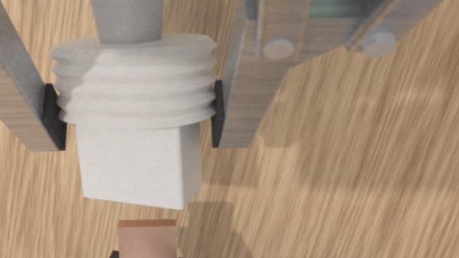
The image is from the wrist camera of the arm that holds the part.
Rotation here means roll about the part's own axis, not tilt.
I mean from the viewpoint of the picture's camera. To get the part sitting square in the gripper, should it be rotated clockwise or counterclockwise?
counterclockwise

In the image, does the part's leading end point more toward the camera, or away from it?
away

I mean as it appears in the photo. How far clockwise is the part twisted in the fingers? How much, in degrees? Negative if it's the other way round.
22
